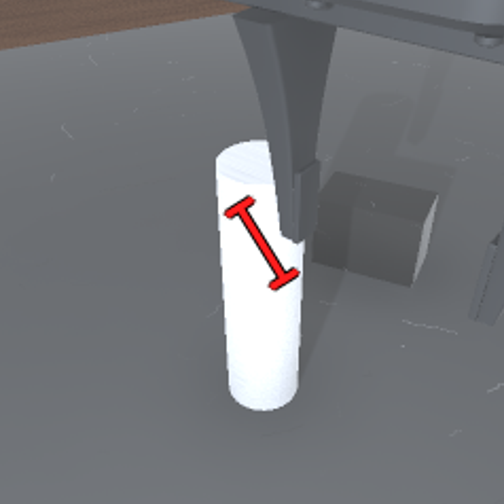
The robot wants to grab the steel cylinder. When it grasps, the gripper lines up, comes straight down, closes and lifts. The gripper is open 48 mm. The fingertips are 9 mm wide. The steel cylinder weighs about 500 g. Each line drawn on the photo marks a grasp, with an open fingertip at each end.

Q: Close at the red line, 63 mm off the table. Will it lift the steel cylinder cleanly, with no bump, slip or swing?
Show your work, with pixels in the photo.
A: Open fingertips: (239, 207) and (284, 279)
Way in: a finger hits the steel cylinder at (273, 180).
Answer: No.
